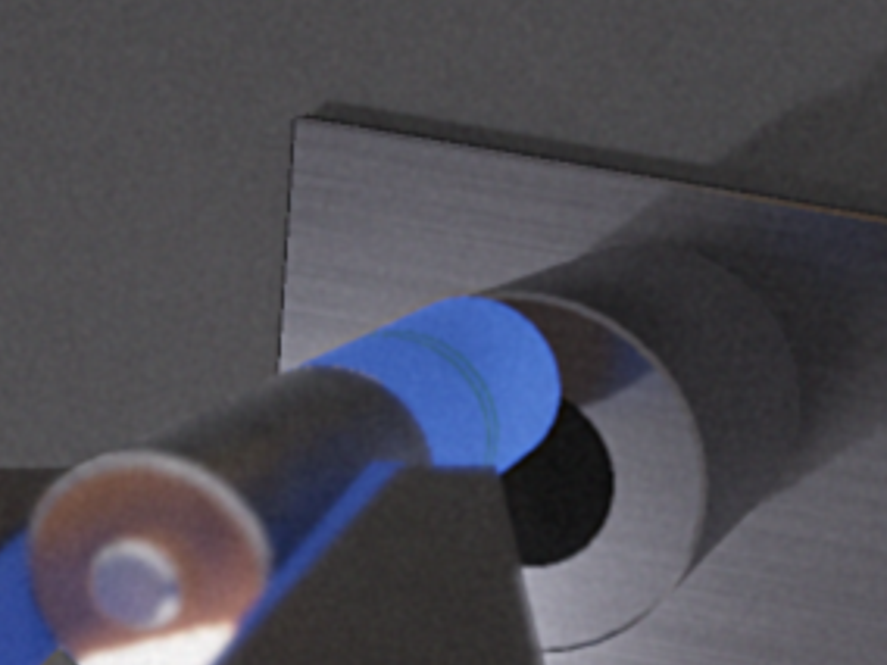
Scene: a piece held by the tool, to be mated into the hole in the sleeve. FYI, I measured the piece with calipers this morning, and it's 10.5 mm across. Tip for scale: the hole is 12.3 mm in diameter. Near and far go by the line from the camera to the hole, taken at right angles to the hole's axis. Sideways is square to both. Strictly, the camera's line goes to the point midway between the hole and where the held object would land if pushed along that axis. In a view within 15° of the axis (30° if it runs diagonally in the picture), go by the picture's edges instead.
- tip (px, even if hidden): (475, 381)
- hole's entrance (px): (522, 477)
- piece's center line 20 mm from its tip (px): (356, 452)
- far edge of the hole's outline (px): (445, 520)
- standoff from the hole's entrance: 7.0 mm
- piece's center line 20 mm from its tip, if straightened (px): (344, 442)
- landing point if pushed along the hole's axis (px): (512, 364)
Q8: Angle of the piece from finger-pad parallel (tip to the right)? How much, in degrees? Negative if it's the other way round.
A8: 2
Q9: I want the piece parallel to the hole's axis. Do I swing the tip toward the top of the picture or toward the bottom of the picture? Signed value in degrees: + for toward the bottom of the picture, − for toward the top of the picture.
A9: 2
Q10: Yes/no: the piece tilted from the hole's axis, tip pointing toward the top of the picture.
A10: yes
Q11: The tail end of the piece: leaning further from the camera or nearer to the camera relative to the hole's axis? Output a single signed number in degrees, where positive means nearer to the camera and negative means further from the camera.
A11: 1
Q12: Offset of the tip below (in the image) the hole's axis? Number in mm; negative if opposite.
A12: -6.7
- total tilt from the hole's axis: 2°
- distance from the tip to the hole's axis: 7.5 mm
